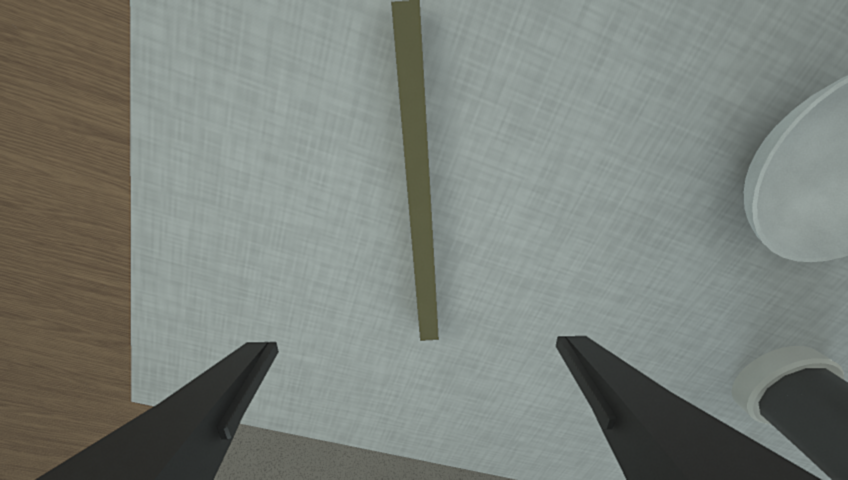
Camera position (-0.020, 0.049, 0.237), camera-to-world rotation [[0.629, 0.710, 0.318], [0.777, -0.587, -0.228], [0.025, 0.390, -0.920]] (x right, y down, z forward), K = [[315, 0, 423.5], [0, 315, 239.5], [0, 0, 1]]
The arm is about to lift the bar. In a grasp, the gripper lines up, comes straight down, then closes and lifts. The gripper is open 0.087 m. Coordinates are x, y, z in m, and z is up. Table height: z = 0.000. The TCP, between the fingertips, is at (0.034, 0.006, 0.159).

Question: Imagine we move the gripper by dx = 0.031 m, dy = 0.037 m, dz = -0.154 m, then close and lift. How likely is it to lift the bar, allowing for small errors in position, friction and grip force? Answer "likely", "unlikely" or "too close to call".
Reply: unlikely

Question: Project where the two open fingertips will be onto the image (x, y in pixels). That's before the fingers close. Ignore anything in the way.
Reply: (422, 205) and (535, 204)
